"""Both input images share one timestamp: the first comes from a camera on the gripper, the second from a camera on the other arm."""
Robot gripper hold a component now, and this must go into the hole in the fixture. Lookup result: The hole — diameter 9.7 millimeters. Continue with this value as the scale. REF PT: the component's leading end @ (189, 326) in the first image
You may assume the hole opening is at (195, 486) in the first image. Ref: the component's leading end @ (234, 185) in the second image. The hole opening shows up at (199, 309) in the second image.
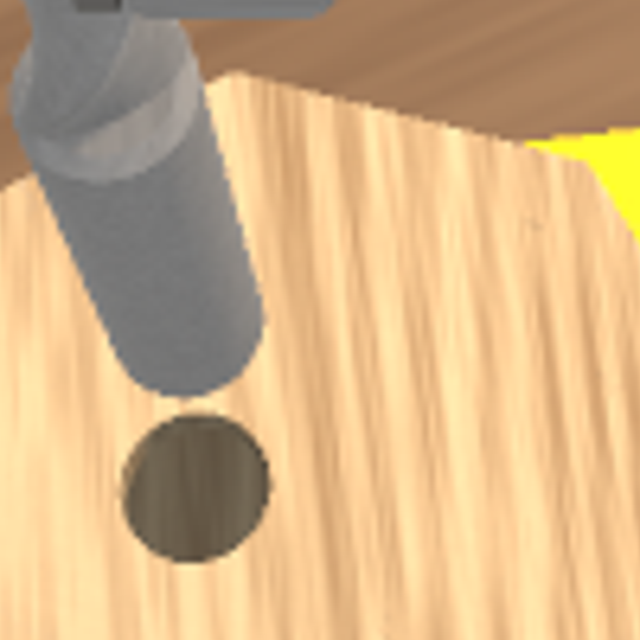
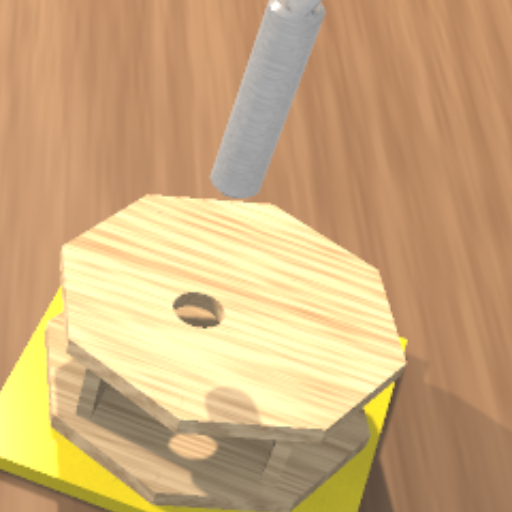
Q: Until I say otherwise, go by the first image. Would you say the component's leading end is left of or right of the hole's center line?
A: right
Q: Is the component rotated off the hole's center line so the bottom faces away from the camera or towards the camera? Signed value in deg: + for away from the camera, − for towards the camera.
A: 1
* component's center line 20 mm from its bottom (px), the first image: (144, 200)
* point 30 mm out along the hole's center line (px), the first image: (147, 323)
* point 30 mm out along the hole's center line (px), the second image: (241, 176)
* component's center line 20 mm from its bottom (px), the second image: (269, 85)
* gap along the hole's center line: 26.4 mm
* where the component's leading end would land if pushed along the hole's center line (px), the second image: (197, 301)
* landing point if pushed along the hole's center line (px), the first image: (225, 469)
